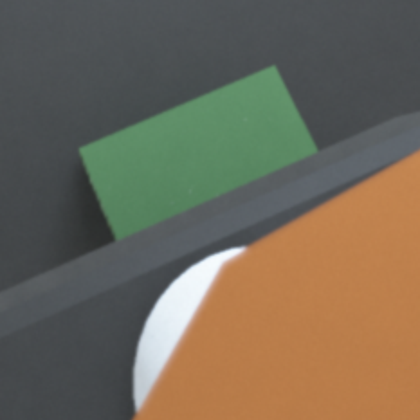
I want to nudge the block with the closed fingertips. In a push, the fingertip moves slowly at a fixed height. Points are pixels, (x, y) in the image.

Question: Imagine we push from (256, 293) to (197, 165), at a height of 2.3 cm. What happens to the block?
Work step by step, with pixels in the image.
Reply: In the image, it goes mostly up.
The center of mass is at (191, 161).
The push's line passes through the center of mass.
Pushing up, through the center of mass, slides it with almost no turn.
Answer: It slides along with almost no turn.
